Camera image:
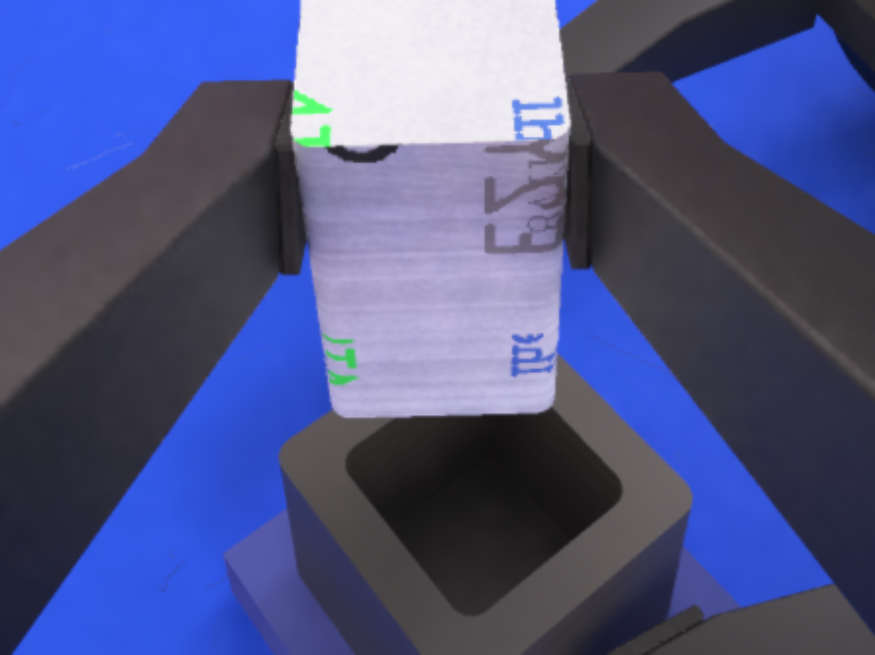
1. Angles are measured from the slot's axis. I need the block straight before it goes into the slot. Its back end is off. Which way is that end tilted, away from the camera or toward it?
Toward the camera.
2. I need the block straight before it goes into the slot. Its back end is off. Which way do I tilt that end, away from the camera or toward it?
Away from the camera.
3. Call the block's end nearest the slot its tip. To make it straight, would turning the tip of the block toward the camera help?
Yes
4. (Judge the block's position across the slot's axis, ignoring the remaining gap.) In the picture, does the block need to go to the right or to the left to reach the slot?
It needs to go to the right.
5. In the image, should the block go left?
No
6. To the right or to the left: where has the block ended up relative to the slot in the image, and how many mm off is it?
To the left, 5 mm
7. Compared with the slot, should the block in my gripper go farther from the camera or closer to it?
It should go closer to the camera.
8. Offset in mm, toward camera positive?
-6 mm
